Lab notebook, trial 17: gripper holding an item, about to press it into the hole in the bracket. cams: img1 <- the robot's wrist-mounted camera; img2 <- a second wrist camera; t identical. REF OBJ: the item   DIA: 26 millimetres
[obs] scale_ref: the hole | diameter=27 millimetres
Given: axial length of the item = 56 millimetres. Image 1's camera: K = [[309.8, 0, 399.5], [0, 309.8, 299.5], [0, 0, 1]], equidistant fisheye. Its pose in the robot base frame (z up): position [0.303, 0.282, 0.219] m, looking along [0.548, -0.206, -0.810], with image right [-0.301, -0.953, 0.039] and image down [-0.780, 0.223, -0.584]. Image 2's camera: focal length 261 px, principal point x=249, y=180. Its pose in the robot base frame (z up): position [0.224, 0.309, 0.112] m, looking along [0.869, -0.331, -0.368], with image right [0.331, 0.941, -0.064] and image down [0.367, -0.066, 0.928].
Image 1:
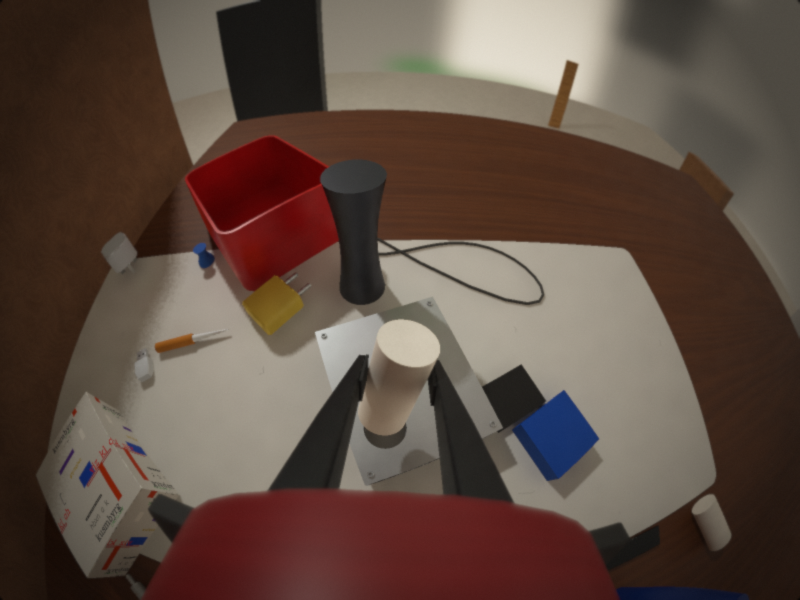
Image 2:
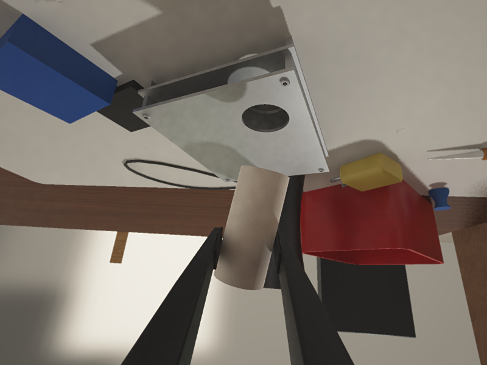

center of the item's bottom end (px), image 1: x=382, y=413
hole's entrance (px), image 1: x=385, y=427
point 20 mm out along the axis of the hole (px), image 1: x=384, y=420
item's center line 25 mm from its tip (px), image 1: x=392, y=387
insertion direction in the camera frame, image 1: [-0.04, 0.58, 0.81]
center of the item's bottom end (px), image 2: x=265, y=172
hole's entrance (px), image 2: x=265, y=119
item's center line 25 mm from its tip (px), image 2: x=253, y=218
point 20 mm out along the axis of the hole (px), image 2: x=263, y=150
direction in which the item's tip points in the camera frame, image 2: [0.24, -0.97, 0.08]
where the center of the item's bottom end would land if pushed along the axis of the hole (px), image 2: x=267, y=120
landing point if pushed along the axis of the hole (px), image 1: x=383, y=426

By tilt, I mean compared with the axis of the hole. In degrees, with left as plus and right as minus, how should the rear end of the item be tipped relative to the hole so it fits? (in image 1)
+11°

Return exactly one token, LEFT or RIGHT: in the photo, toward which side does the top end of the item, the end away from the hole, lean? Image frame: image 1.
RIGHT

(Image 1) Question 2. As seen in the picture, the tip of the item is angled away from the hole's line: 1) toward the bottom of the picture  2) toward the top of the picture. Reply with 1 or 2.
1
